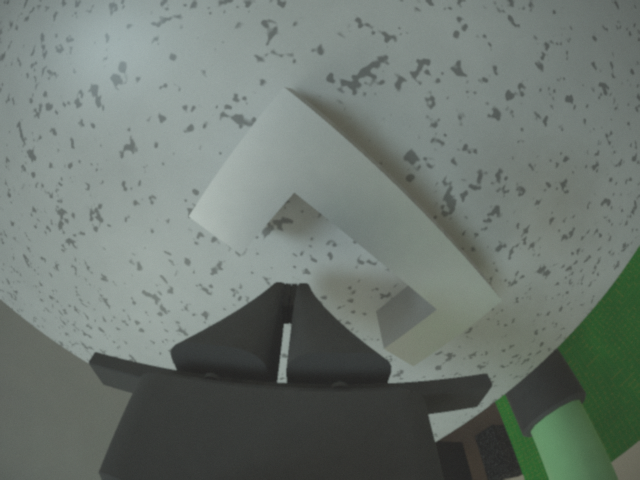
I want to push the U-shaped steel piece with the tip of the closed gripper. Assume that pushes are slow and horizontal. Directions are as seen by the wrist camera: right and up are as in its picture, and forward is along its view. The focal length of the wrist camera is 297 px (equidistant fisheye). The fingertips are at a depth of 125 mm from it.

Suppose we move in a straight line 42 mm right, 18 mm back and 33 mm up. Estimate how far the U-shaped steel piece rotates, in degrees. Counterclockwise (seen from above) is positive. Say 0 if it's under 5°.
-20
